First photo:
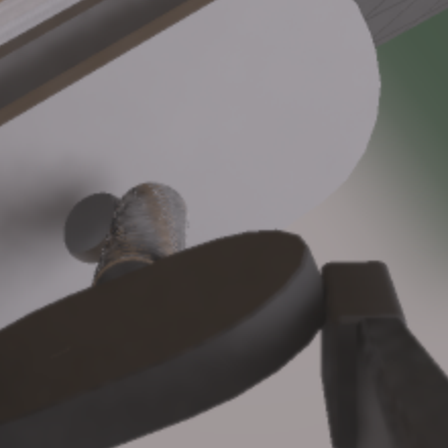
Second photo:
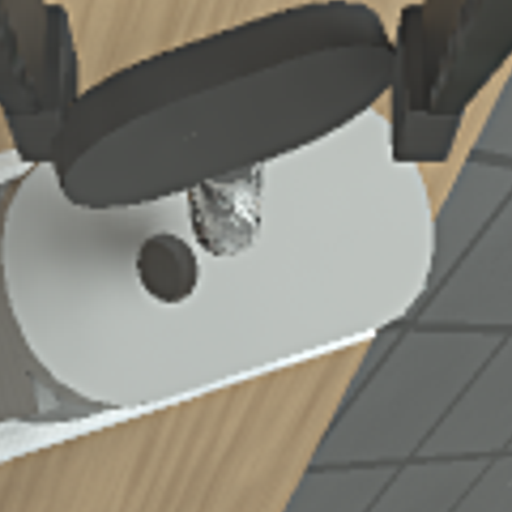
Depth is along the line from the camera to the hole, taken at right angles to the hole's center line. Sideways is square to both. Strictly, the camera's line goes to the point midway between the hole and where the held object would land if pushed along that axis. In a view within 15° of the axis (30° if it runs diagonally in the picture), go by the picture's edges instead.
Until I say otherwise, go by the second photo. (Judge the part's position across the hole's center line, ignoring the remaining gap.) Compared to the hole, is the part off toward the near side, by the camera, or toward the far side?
Toward the far side, 4.6 mm.
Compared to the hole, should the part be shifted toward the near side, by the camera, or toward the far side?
Toward the near side, 4.6 mm.
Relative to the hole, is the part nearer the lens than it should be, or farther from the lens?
Farther
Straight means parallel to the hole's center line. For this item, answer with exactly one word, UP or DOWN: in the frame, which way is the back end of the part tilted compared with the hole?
UP
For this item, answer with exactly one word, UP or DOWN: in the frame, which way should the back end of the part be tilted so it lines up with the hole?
DOWN
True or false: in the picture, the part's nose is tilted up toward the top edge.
False
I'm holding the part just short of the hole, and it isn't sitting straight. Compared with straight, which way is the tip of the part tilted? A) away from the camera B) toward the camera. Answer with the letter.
A
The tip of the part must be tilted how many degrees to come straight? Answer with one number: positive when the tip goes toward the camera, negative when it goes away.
+29°
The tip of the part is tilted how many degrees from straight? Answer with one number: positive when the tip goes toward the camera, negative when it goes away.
-29°
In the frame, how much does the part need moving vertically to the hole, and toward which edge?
3.0 mm, toward the bottom edge
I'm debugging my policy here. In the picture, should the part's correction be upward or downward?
Downward
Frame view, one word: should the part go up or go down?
down
